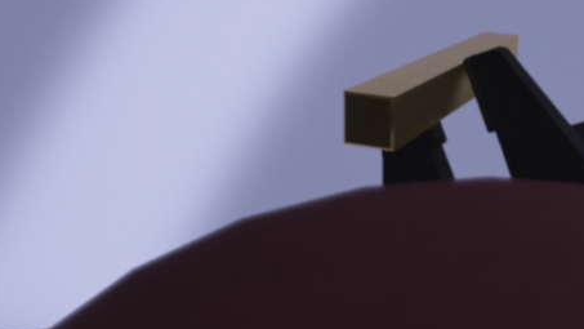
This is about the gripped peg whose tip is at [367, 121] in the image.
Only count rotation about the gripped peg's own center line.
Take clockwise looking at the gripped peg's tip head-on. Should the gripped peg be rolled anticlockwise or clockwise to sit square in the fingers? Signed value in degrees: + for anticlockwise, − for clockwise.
23.1
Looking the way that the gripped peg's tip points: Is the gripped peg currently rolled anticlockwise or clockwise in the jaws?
Anticlockwise
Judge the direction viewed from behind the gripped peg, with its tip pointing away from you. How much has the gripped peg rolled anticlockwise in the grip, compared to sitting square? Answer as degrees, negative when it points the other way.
23.1
